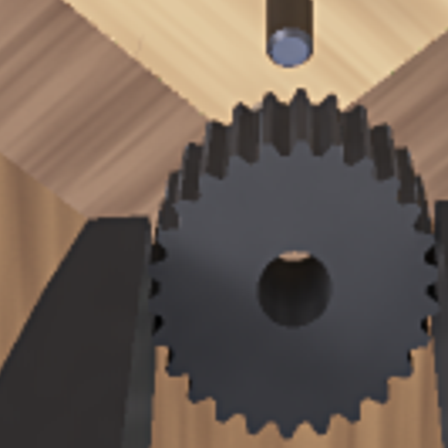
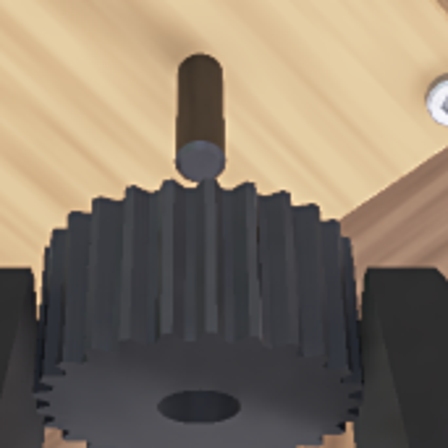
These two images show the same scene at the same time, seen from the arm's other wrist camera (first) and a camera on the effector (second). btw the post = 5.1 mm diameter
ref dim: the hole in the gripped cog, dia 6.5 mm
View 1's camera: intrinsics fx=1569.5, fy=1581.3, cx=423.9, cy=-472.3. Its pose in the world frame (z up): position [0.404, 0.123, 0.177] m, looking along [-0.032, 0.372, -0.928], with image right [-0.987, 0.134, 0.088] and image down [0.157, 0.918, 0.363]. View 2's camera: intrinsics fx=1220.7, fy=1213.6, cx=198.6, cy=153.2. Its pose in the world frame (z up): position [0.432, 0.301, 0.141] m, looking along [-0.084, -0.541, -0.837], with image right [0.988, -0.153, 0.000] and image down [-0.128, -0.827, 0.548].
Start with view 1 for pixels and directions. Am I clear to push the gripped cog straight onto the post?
Not yet. Swing the gripped cog's back end 22° to the far side, pivoting on its leading end. Move the gripped cog 3.6 mm to the near side. Then slide it straight on.
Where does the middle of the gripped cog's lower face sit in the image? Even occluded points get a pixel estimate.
(294, 225)
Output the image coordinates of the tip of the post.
(290, 51)
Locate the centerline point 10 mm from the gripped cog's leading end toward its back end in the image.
(294, 273)
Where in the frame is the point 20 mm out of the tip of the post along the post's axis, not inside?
(292, 194)
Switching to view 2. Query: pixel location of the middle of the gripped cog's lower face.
(198, 263)
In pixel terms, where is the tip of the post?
(200, 165)
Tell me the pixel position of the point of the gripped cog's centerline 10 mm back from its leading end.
(199, 372)
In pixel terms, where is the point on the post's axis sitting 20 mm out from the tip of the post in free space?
(200, 294)
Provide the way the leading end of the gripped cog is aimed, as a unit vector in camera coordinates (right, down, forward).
[0.00, -0.82, 0.57]
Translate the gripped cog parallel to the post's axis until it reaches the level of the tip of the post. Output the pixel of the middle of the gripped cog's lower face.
(198, 135)
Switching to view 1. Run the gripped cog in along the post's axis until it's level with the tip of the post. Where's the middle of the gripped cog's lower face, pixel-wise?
(292, 79)
